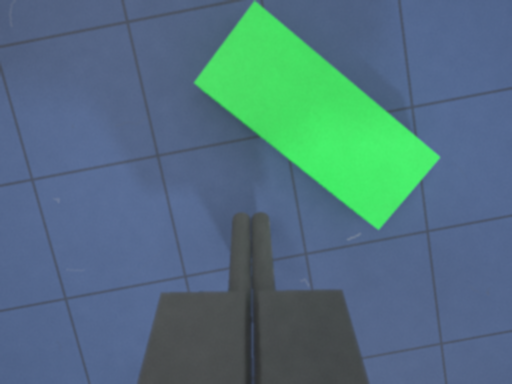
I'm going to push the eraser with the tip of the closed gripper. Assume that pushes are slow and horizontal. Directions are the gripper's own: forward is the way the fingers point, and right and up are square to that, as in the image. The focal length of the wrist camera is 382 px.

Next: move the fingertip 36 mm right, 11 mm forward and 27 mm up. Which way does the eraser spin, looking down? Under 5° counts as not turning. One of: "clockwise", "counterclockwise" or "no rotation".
counterclockwise

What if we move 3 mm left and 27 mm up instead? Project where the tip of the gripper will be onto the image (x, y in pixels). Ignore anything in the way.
[236, 143]

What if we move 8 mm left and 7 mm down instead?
[219, 268]
